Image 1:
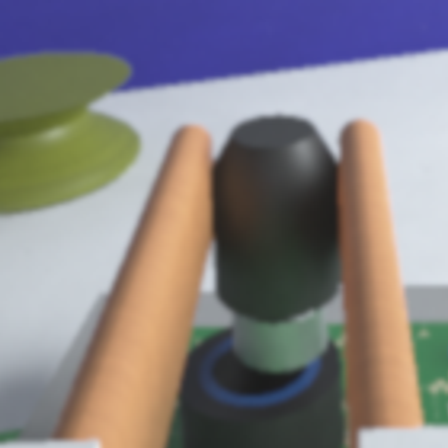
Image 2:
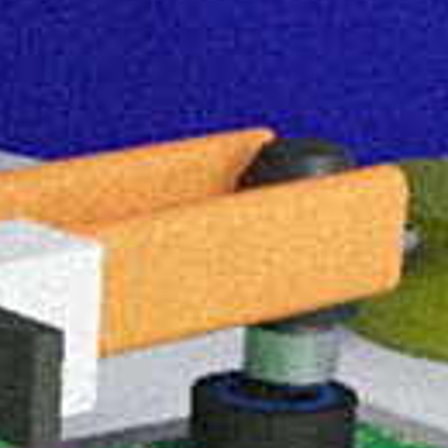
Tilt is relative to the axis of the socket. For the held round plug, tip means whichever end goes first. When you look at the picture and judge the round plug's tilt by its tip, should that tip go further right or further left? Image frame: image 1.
The tip should go further right.
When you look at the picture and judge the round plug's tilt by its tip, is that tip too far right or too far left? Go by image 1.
The tip is too far left.
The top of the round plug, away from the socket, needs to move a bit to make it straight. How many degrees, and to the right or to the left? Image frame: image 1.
2° to the left
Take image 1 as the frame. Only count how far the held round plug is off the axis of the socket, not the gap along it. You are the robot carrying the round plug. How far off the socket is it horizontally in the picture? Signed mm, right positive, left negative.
+4 mm
